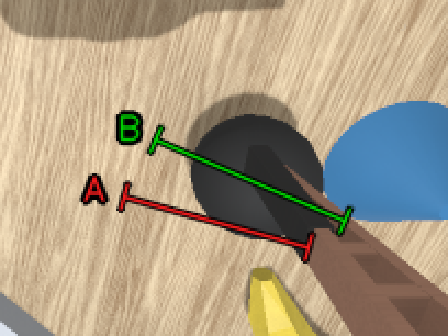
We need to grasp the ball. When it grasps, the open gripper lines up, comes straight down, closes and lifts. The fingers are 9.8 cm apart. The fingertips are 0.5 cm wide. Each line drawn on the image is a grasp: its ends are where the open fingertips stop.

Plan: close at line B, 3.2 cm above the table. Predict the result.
It's held firmly, and lifts cleanly.
